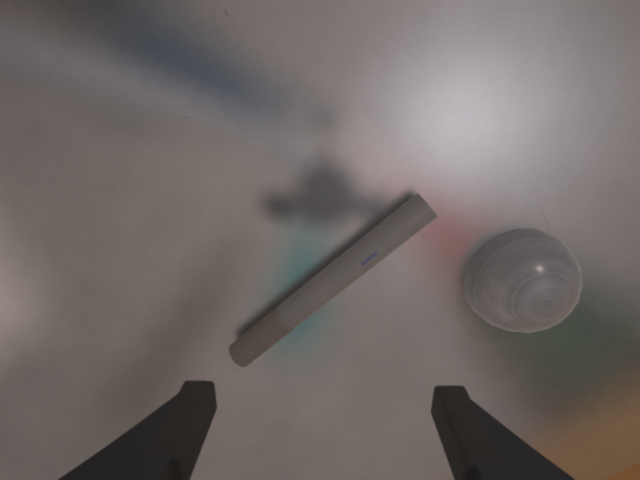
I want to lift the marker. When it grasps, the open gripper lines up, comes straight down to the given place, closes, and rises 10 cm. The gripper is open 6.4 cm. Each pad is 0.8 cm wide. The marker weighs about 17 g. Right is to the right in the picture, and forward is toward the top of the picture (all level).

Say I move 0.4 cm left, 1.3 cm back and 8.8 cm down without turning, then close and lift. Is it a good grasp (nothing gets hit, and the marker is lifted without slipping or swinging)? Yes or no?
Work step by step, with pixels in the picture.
Open fingertips: [260, 293] and [377, 295]
Their height above the table: 1.4 cm
Way in: clear.
The fingers overlap it by 0.2 cm from their tips.
They meet a corner or a slope.
That's too steep for friction to hold.
Answer: No
